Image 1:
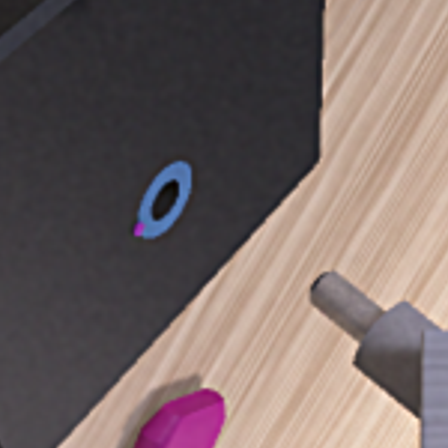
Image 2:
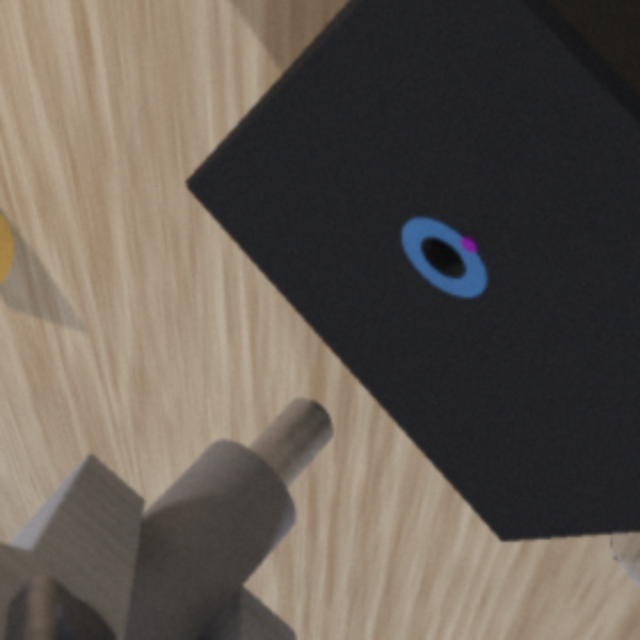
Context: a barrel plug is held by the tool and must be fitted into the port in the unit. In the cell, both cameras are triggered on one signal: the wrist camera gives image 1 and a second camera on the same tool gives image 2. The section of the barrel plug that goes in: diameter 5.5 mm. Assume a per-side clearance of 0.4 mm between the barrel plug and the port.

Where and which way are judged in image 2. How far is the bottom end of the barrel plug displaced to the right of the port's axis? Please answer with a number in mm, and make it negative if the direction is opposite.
1.1
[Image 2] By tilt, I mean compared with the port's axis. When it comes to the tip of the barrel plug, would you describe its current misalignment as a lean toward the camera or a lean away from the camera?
Away
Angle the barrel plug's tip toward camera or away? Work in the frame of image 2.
toward
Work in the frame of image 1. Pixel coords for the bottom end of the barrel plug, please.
(318, 283)
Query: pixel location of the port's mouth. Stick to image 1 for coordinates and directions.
(165, 200)
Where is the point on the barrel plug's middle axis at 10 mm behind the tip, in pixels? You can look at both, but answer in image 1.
(375, 329)
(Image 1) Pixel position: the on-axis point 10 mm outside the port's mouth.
(225, 235)
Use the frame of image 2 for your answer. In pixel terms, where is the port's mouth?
(443, 257)
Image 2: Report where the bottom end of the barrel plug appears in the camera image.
(316, 414)
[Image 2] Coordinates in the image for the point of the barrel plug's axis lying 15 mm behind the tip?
(225, 513)
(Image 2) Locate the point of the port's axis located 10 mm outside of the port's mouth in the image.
(393, 313)
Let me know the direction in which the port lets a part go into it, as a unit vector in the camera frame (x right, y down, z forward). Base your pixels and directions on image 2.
[0.67, -0.54, 0.51]
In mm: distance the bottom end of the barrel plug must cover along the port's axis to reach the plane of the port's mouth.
25.0 mm
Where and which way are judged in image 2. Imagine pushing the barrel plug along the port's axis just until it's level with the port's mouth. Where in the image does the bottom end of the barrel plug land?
(449, 265)
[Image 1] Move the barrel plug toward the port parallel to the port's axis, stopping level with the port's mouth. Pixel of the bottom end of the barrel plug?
(164, 194)
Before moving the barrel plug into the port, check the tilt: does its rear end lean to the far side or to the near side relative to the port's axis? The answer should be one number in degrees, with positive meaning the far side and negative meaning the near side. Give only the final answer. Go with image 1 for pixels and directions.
-2
